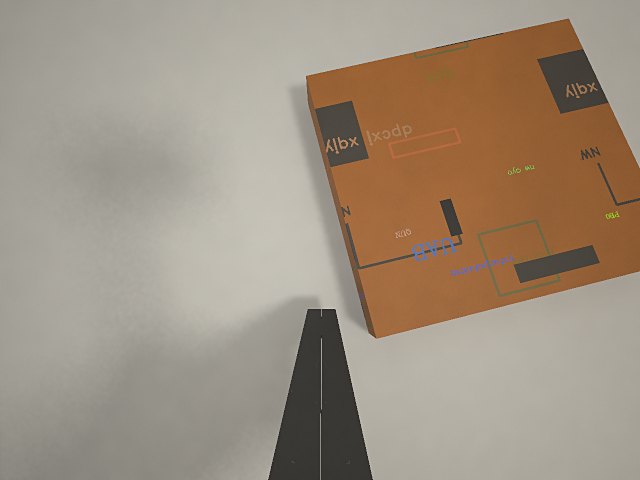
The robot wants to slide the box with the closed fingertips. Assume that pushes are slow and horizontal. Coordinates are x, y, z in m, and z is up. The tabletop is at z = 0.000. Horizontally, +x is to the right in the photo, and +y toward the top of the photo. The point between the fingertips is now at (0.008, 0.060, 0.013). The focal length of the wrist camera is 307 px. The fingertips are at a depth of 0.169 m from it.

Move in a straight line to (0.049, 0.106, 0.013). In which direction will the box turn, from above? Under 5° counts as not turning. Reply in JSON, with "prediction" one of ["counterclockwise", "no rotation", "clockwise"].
{"prediction": "no rotation"}
